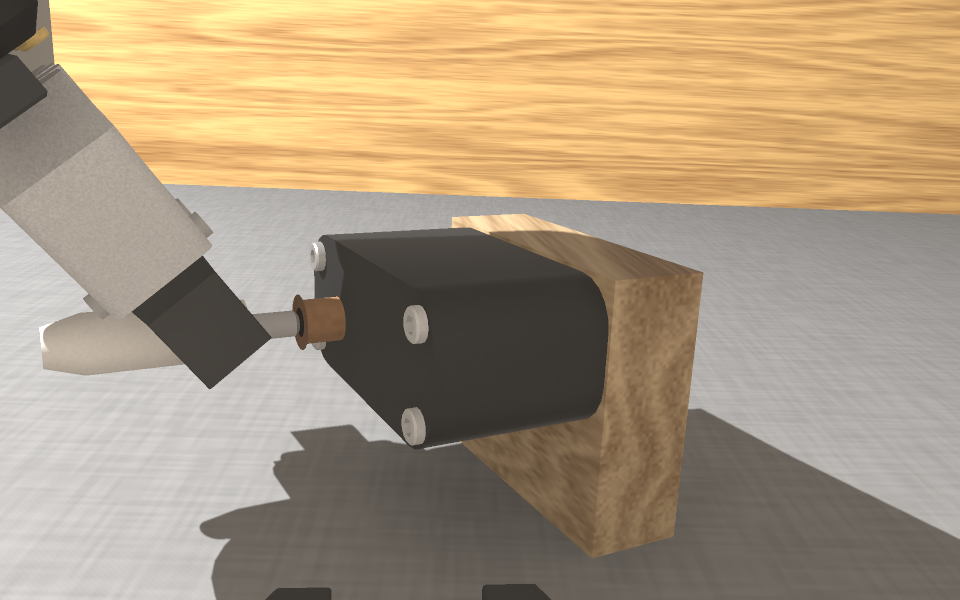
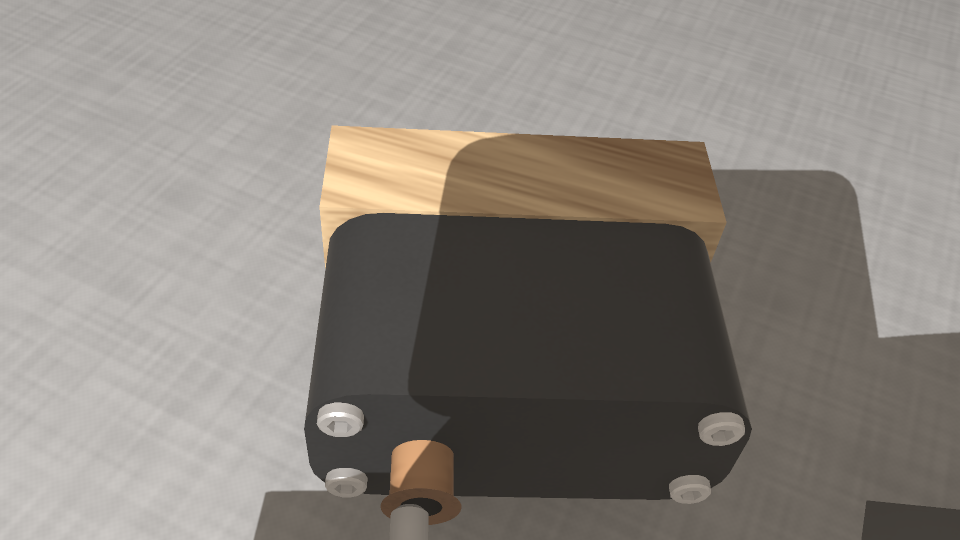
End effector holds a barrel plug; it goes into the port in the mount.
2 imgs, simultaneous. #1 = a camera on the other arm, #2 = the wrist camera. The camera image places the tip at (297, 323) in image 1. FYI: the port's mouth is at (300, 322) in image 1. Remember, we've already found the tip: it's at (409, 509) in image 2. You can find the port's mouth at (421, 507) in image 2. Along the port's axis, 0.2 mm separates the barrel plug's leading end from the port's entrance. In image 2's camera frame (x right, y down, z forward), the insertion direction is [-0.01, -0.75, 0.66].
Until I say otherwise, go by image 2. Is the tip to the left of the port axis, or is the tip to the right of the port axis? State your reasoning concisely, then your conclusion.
Tip at (409, 509), port at (421, 507)
Gap along the axis ≈ 0.2 mm
Pushed straight in, it lands at (410, 508)
Its miss has a component of 11.0 px to the left
Scale that way ≈ 6.87 px/mm
Offset = 11.0 / 6.87 = 1.6 mm
Answer: Left
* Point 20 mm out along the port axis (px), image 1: (201, 332)
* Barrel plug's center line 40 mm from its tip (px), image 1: (90, 343)
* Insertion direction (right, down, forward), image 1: [0.89, -0.09, 0.46]
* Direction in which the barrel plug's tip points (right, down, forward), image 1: [0.89, -0.08, 0.46]
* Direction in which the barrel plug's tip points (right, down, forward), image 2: [-0.01, -0.75, 0.66]
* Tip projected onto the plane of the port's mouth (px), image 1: (298, 322)
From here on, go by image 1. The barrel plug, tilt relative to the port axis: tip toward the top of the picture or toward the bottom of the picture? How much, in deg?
0°
